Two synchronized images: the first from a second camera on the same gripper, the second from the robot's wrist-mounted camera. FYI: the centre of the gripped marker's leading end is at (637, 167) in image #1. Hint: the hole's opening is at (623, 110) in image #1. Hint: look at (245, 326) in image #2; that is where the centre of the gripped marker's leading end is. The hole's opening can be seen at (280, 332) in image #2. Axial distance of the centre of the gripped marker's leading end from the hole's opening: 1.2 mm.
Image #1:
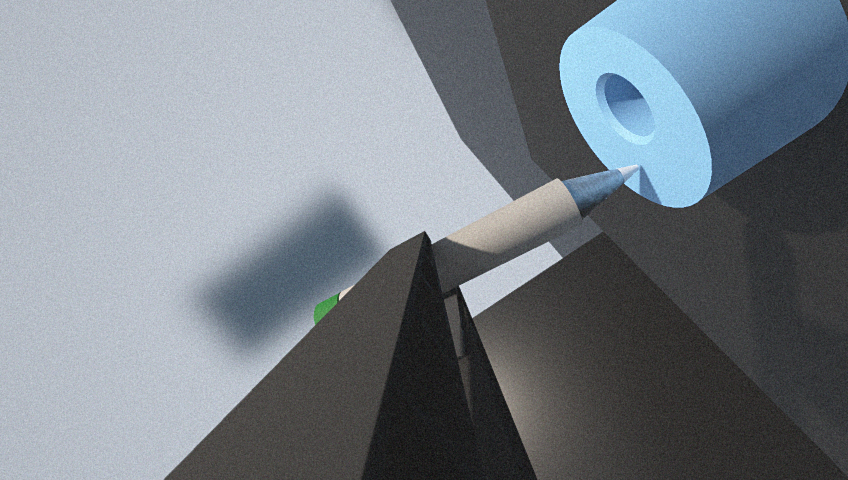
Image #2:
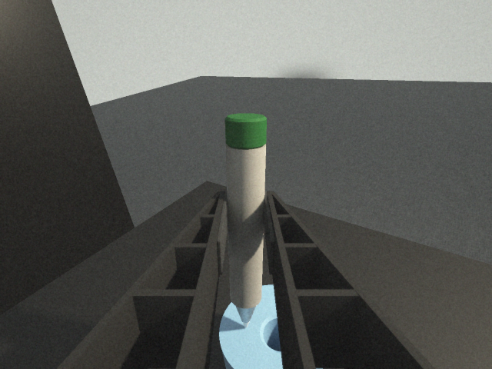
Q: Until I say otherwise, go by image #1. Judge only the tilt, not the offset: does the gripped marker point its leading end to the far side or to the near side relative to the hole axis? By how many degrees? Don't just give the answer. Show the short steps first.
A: If it were straight, the gripped marker would be seen about 66° from end-on
It's seen about 70° from end-on
Its tail end leans 70 - 66 = 4° to the far side, so its leading end points to the near side
Final answer: near side, 4°
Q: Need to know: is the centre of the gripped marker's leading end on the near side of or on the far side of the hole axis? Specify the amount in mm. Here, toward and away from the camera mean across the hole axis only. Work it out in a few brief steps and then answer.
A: Image #1: leading end at (637, 167), hole at (623, 110)
Image #2: leading end at (245, 326), hole at (280, 332)
Let g be the gap along the axis, d the offset away from image #1's camera, and s the offset downward in image #1
s ≈ 16.8 mm
In image #1 it looks 5.7 mm out along the axis: 0.9 g + 0.44 d - 0.03 s = 5.7
In image #2 it looks 2.9 mm out along the axis: 0.54 g + 0.75 d - 0.39 s = 2.9
Solving: g = 1.1 mm, d = 11.8 mm
Final answer: far side, 11.8 mm
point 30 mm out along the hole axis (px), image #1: (536, 170)
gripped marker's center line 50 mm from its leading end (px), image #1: (497, 238)
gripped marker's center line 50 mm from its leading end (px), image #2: (245, 257)
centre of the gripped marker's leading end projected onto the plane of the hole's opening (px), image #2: (246, 327)
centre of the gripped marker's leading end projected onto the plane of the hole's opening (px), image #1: (640, 164)
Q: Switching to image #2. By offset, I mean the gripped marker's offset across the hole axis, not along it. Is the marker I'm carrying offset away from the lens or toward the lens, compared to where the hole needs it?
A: It's offset away from the lens.
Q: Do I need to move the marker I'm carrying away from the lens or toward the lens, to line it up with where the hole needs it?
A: I need to move it toward the lens.
